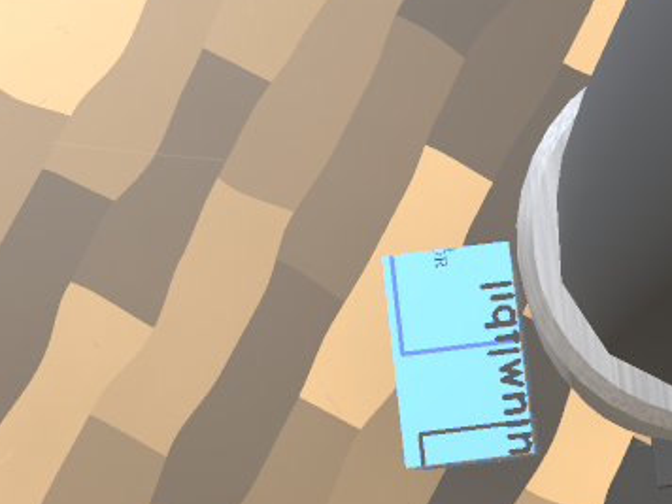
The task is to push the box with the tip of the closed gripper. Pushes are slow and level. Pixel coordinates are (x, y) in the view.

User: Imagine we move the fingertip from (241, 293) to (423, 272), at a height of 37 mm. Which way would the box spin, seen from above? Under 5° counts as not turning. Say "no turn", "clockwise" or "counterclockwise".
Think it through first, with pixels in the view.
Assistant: In the view, it goes mostly right.
The center of mass is at (465, 362).
The push's line passes above the center of mass.
Pushing right, above the center of mass, turns it clockwise.
Answer: clockwise
